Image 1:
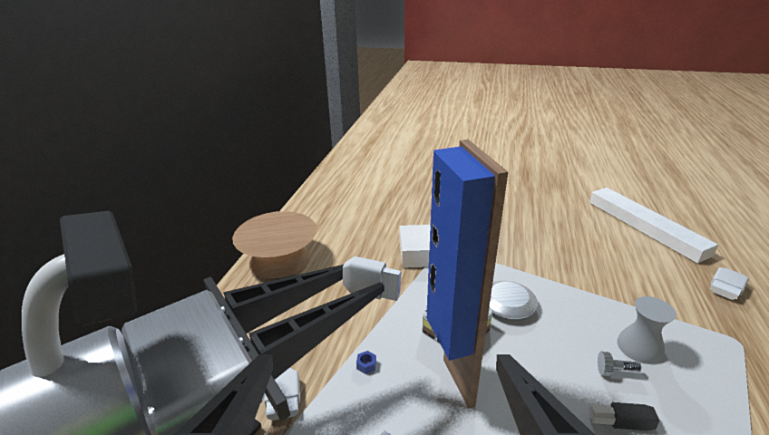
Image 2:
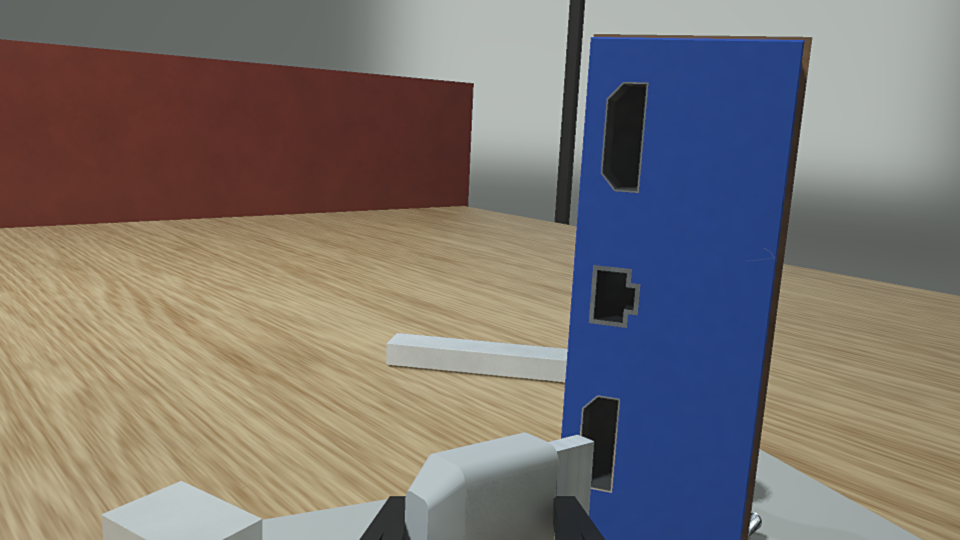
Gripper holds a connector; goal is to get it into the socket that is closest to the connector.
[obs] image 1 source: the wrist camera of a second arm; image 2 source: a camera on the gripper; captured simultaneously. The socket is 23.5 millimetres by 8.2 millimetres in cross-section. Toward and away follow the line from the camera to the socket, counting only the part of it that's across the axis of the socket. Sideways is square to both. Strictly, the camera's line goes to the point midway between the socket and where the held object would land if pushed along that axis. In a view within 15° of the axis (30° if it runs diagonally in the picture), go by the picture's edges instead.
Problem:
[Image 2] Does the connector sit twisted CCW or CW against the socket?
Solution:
It sits twisted 2.6° CCW.
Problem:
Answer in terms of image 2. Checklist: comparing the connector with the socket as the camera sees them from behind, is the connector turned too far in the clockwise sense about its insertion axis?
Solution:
No
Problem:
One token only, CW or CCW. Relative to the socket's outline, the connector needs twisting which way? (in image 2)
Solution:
CW
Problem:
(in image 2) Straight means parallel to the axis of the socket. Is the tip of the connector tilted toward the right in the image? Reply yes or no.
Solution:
yes
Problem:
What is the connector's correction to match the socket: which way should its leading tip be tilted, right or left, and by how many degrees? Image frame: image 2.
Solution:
Left, 32.5 degrees
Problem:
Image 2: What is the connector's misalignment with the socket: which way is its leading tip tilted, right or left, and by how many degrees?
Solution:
Right, 32.5 degrees
